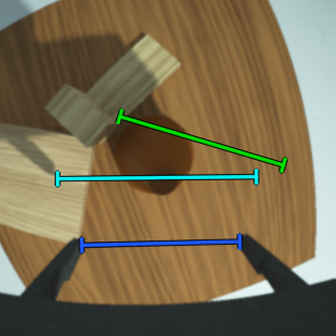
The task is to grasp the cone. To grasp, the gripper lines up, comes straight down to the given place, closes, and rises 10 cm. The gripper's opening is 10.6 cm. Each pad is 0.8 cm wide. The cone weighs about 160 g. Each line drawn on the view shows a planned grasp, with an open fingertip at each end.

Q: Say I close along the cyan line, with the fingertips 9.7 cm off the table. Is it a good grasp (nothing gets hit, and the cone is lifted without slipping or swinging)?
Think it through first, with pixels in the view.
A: Open fingertips: (57, 178) and (256, 176)
Way in: clear.
The fingers overlap it by 0.6 cm from their tips.
Width at the pads: 1.6 cm
Once gripped, the pads press on it about 15° from head-on.
Weight: about 160 g
Center of mass: (156, 160), 0.1 cm horizontally from the middle of where it's gripped
The pads can hold that.
Answer: Yes.
